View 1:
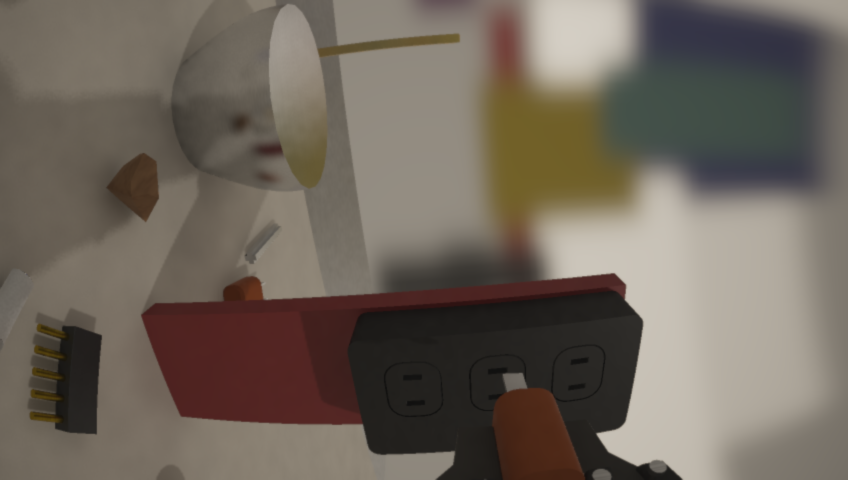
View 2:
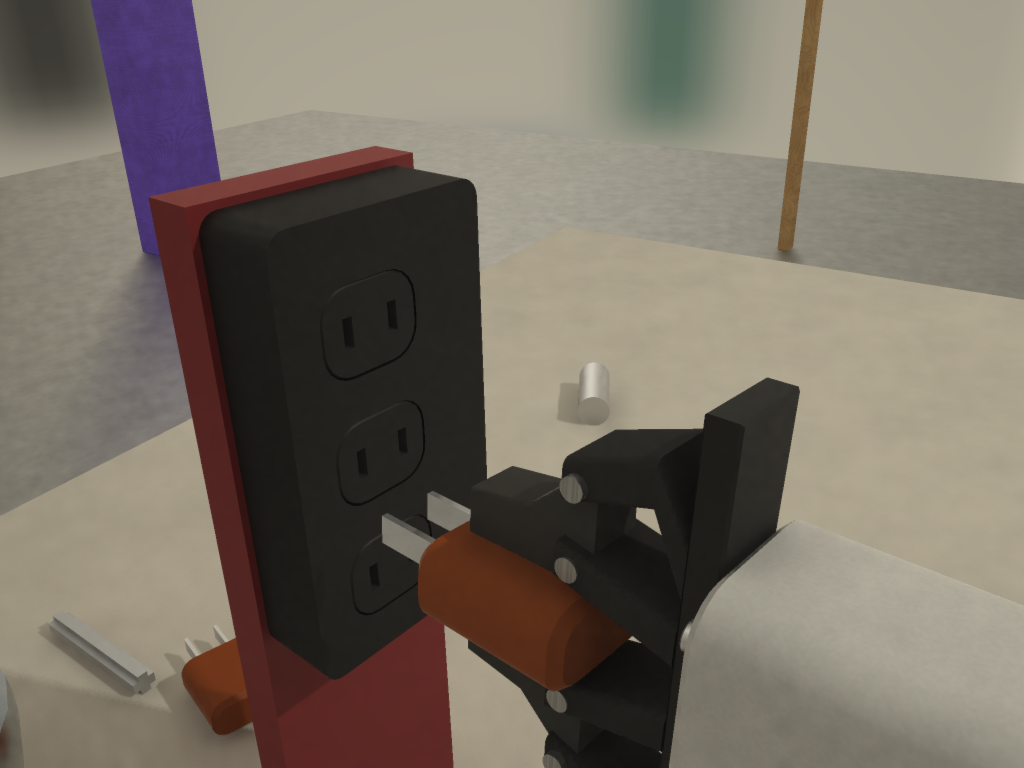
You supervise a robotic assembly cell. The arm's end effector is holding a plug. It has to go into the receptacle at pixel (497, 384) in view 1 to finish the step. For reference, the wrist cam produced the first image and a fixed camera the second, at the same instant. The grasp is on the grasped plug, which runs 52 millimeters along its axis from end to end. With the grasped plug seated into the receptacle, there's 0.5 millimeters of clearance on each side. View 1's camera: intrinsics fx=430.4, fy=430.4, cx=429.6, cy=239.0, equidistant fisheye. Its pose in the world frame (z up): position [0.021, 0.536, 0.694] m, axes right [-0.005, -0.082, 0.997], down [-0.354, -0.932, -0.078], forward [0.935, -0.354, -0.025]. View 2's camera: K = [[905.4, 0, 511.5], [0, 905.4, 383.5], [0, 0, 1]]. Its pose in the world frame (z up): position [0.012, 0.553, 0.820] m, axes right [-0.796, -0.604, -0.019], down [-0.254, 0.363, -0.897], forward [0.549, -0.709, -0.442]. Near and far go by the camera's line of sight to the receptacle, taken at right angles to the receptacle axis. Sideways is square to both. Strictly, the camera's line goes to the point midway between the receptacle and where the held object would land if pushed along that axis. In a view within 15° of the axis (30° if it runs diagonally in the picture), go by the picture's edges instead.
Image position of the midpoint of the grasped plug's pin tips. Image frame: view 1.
(510, 390)
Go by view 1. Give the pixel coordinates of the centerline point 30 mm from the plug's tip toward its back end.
(527, 456)
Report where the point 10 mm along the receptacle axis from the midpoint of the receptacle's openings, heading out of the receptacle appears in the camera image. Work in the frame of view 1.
(501, 399)
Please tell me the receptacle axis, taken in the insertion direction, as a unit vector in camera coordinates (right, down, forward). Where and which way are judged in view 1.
[0.00, -0.30, 0.95]
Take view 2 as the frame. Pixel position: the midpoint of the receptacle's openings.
(382, 452)
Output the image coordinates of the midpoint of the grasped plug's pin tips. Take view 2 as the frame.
(406, 515)
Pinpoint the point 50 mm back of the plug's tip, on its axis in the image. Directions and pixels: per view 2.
(602, 620)
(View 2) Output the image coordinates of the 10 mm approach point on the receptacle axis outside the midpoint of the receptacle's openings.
(412, 466)
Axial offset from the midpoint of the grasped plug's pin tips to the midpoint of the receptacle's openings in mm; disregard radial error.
24.1 mm
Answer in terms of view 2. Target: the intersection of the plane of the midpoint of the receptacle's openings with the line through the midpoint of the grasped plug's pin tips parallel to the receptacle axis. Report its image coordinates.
(331, 476)
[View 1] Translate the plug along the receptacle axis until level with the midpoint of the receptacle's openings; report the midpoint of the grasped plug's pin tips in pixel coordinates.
(499, 351)
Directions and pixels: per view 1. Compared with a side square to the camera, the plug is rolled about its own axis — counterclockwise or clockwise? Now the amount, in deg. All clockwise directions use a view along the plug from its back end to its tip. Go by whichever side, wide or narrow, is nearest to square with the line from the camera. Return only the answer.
Clockwise, 16.7°
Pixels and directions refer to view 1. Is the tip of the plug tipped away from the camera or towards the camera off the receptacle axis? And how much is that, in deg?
Away, 0.6°
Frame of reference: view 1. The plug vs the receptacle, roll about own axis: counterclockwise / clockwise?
Clockwise
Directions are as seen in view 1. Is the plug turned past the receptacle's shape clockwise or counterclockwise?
clockwise
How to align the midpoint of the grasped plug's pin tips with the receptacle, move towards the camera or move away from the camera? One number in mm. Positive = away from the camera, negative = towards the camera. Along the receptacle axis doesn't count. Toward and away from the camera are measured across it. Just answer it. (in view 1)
14.7
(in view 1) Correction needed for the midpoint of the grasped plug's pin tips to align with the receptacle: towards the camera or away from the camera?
Away
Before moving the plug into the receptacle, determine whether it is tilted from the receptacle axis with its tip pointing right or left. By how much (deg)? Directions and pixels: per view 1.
Right, 0.1°
